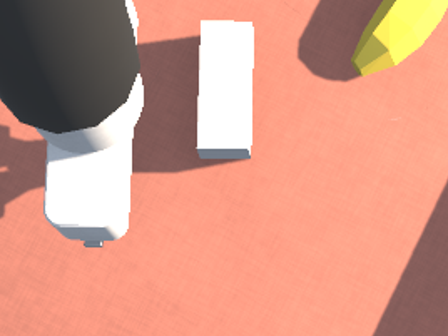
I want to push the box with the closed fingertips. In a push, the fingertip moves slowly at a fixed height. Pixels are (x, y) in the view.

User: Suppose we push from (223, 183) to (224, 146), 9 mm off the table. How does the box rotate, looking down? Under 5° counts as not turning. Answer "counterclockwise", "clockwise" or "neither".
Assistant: neither

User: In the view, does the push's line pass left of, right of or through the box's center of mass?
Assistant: Through it

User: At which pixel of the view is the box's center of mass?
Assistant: (226, 90)
